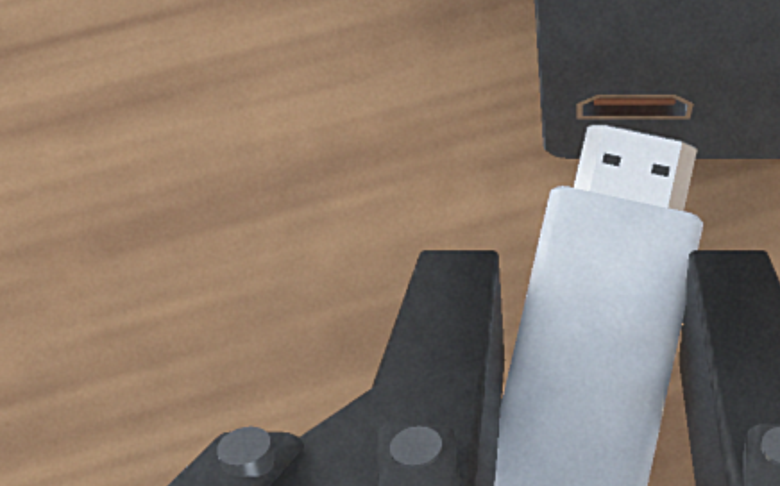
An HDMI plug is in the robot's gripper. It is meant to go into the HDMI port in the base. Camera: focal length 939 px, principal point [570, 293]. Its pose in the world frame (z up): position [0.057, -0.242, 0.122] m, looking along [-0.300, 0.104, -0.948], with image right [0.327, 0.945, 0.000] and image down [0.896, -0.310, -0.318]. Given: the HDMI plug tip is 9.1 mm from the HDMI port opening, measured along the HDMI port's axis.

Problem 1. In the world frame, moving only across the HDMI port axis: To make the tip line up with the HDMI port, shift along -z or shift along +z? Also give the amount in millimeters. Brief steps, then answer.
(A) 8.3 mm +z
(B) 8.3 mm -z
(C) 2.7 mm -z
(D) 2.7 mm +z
Move right ≈ -0.9 mm, along [0.33, 0.94, 0.08]
Move to the far side ≈ 8.2 mm, along [0.03, 0.08, -1.00]
z: -0.9 × 0.08 + 8.2 × -1.0 = -8.3 mm
Answer: B
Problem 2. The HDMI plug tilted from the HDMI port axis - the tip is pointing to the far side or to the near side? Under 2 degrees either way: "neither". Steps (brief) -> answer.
If it were straight, the HDMI plug would be seen about 62° from end-on
It's seen about 74° from end-on
Its rear end leans 74 - 62 = 12° to the far side, so its tip points to the near side
Answer: near side
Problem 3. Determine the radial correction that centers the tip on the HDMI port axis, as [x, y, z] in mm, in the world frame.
[-0.1, -0.2, -8.3]
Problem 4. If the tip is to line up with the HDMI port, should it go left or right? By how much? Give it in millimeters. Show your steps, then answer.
Tip at [642, 137], HDMI port at [634, 106]
Gap along the axis ≈ 9.1 mm
Pushed straight in, it lands at [640, 74]
Its miss has a component of 6.8 px right
Scale that way ≈ 7.52 px/mm
Offset = 6.8 / 7.52 = 0.9 mm
Answer: left, 0.9 mm
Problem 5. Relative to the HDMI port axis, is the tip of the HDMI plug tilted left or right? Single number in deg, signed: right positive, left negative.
+14
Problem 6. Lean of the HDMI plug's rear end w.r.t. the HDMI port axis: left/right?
left
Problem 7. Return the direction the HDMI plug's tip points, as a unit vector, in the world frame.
[-0.83, 0.52, 0.20]
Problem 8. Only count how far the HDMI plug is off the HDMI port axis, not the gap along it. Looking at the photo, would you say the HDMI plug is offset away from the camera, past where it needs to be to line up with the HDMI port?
No
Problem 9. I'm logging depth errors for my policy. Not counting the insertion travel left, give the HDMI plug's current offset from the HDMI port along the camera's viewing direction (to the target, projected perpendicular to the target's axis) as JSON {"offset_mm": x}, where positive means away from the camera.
{"offset_mm": -8.2}
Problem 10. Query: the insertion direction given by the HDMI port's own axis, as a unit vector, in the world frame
[-0.94, 0.33, 0.00]
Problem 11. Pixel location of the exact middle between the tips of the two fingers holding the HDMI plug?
[592, 310]
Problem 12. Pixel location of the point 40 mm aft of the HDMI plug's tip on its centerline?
[572, 449]
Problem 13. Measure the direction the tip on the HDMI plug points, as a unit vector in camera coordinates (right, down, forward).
[0.22, -0.97, 0.11]
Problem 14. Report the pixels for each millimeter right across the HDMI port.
7.3
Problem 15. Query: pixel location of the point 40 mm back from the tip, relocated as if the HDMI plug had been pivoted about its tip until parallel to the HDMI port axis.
[651, 454]
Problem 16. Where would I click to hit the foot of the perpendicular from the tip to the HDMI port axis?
[636, 166]
